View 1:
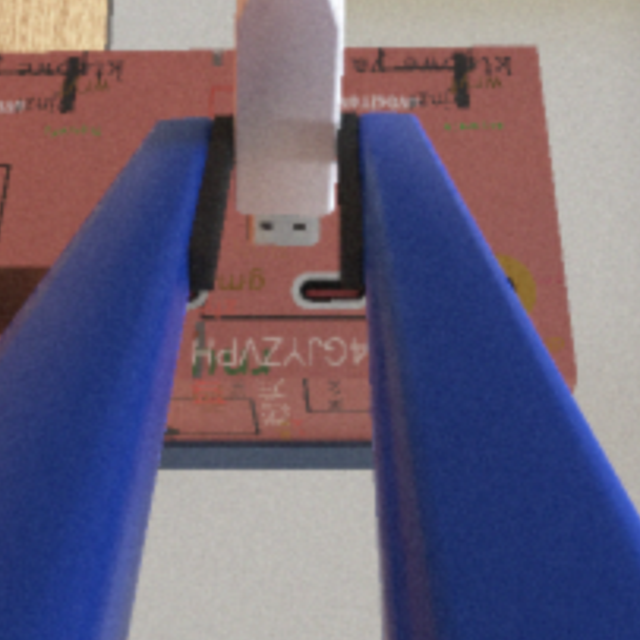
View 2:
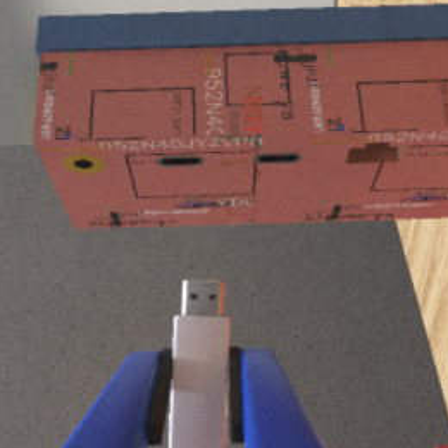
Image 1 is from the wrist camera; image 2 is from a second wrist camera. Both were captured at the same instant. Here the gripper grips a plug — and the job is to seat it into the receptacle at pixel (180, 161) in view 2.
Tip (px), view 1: (282, 237)
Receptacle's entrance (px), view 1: (332, 290)
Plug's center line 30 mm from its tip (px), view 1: (289, 34)
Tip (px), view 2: (204, 280)
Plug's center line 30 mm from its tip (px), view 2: (198, 438)
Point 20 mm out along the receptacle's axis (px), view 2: (181, 243)
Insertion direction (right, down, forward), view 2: [-0.02, -0.89, 0.45]
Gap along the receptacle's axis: 0.031 m
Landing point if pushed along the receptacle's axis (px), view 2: (201, 145)
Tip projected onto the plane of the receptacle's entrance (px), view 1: (294, 343)
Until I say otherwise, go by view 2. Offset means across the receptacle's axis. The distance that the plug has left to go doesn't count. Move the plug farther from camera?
Yes
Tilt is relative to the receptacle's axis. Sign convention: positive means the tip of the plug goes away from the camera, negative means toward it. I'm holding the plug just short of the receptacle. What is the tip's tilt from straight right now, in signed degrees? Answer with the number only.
-16
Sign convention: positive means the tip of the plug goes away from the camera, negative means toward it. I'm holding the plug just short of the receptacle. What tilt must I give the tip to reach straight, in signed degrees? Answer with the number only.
16
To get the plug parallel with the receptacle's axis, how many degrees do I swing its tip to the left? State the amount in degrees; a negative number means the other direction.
3
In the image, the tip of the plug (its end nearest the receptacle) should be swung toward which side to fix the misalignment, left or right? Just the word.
left
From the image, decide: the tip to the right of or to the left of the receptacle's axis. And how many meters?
Right, 0.005 m
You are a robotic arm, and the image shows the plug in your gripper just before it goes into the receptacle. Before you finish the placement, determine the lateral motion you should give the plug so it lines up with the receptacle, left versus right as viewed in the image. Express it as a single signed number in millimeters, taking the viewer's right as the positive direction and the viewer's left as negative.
-5 mm
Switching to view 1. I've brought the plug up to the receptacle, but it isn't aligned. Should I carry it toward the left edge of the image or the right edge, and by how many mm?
The right edge, 6 mm
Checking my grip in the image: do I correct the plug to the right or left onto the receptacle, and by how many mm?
Right, 6 mm
